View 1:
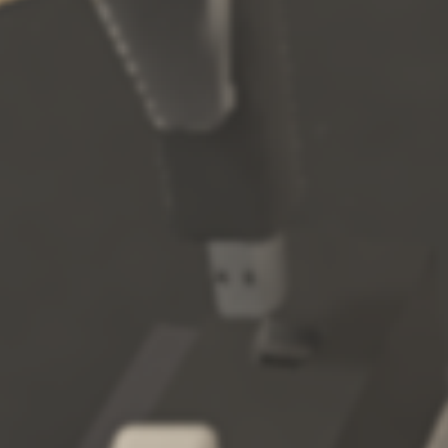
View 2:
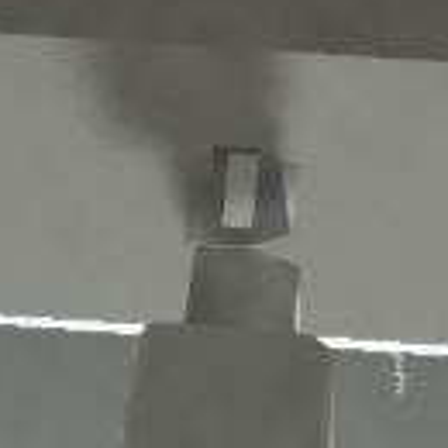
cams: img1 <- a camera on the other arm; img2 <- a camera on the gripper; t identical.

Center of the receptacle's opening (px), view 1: (284, 345)
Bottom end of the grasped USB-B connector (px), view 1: (250, 302)
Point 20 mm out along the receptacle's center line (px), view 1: (260, 218)
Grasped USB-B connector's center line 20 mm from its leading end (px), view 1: (229, 158)
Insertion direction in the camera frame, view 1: [0.03, 0.74, 0.68]
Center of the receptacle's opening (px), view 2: (241, 197)
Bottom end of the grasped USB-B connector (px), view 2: (247, 292)
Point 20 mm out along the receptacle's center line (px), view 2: (263, 373)
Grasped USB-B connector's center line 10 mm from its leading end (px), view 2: (237, 385)
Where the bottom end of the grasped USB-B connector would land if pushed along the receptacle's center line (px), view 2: (240, 236)
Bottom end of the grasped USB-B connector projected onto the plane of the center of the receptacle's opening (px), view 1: (258, 343)
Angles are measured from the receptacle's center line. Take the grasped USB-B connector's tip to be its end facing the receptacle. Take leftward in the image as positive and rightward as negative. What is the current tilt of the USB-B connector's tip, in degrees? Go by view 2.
-8°
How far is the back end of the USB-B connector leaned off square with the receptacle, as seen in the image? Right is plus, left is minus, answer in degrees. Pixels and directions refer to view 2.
-8°
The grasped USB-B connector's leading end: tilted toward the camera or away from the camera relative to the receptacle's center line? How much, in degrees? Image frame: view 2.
0 degrees
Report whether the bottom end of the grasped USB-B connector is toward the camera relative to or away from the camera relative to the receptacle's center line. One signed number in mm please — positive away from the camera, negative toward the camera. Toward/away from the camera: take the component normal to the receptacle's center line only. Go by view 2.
3.4
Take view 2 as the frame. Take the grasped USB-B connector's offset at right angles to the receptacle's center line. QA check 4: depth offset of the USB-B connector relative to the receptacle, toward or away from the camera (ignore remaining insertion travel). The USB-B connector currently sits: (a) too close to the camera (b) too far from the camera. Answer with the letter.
b
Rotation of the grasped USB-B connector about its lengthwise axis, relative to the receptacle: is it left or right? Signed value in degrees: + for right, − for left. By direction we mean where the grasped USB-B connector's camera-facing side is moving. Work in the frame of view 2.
-5
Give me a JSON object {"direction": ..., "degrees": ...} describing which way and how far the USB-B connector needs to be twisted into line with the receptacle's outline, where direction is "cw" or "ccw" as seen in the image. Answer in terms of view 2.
{"direction": "cw", "degrees": 5}
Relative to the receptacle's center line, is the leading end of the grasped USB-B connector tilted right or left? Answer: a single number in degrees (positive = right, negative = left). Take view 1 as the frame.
-2
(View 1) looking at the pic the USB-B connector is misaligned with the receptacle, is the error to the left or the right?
to the left
